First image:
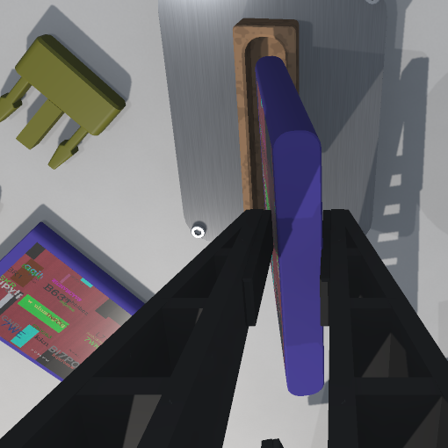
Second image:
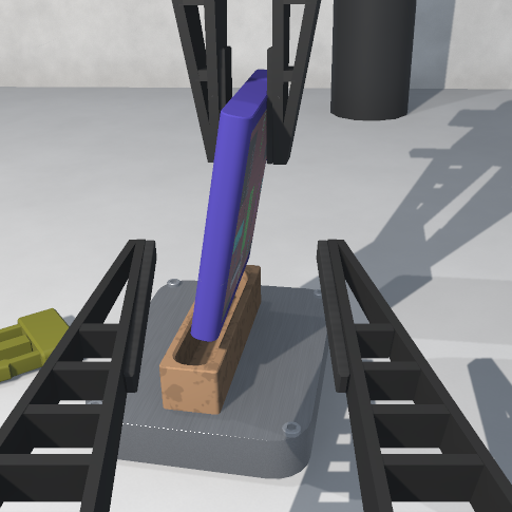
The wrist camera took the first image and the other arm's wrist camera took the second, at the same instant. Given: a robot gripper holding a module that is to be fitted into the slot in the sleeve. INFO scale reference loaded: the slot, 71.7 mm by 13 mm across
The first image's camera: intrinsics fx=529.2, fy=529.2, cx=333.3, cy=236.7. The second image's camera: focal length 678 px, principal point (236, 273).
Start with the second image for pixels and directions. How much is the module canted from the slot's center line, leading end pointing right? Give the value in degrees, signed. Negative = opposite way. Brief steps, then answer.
Leading end at (223, 291)
50 mm back along its center line: (243, 159)
If it were straight, that would be at (217, 156)
The difference has a component of 26.4 px right
At about 3.07 px/mm, that's 26.4 / 3.07 = 8.6 mm
Its rear end leans asin(8.6 / 50) = 10° that way, so its leading end points left
Answer: -10

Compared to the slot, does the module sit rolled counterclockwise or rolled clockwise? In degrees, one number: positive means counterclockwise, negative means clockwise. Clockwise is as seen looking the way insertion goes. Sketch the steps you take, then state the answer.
Across its leading end, its midline runs from (210, 288) to (235, 293)
Matched to the slot, that would run from (210, 288) to (235, 294)
So it's rolled about 2° counterclockwise
Answer: +2

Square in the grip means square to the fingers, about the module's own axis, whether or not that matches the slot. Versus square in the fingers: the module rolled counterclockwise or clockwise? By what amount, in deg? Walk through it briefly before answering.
Across its leading end, its midline runs from (210, 288) to (235, 293)
Square in the fingers, that would run from (210, 288) to (235, 293)
So it's rolled about 0°
Answer: 0°

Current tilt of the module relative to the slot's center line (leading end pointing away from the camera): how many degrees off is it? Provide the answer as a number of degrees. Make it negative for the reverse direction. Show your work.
If it were straight, the module would be seen about 62° from end-on
It's seen about 60° from end-on
Its rear end leans 62 - 60 = 2° closer to the camera, so its leading end points farther from the camera
Answer: +2

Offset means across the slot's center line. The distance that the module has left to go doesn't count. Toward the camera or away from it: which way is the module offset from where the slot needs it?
Toward

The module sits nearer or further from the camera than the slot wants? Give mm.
Nearer, 2.7 mm.
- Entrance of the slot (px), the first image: (267, 146)
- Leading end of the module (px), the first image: (275, 161)
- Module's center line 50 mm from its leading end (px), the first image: (291, 233)
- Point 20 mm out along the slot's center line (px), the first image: (260, 168)
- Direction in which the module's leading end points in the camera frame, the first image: [-0.17, -0.49, 0.86]
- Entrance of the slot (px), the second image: (216, 309)
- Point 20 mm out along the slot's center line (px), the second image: (213, 260)
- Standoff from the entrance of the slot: 8.9 mm
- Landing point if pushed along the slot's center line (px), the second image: (224, 312)
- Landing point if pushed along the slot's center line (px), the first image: (278, 152)
